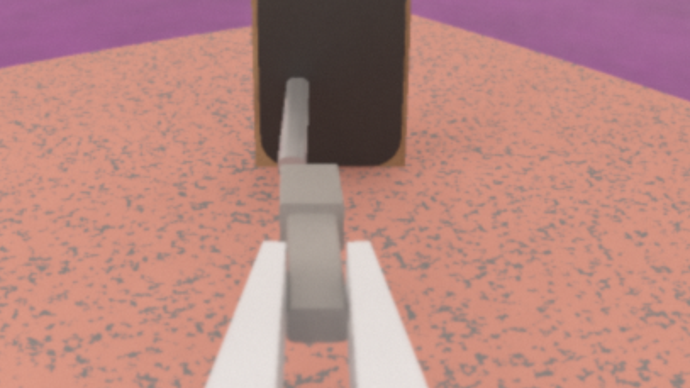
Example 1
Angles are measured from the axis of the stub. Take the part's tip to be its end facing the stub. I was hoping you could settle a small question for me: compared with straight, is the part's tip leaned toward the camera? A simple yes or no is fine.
No
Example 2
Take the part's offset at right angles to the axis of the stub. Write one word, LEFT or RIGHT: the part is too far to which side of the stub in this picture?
RIGHT
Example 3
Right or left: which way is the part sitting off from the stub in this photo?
right
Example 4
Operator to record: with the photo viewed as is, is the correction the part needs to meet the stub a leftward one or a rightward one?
Leftward
